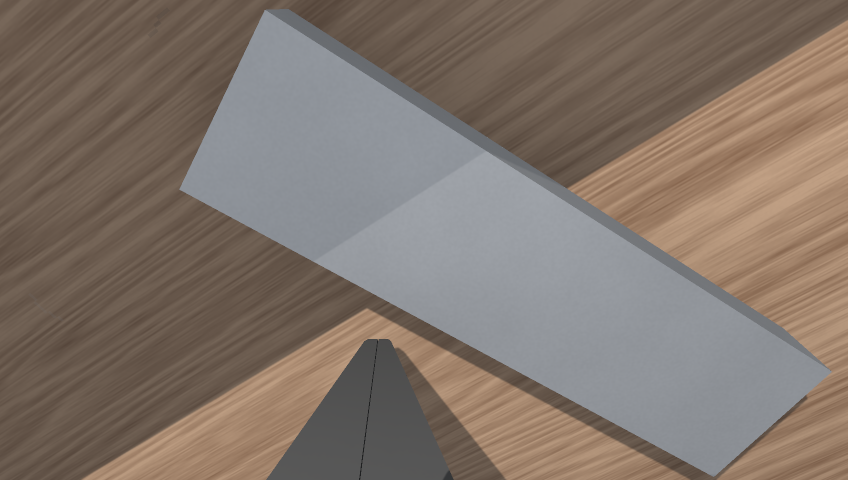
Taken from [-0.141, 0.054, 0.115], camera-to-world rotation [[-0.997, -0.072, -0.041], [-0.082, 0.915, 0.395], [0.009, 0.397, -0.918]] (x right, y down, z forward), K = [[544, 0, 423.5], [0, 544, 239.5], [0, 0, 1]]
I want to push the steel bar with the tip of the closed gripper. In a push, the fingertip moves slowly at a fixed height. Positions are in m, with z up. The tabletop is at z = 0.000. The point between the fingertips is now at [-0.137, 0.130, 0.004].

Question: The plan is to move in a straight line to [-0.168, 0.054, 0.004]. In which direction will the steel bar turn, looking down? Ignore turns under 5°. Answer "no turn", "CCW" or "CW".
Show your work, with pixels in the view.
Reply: The push goes from [378, 346] to [561, 21].
In the view, it goes mostly up.
The center of mass is at [524, 268]. Projected to the push's height, it's at [521, 260].
The push's line passes left of the center of mass.
Pushing up, left of the center of mass, turns it clockwise.
Answer: CW
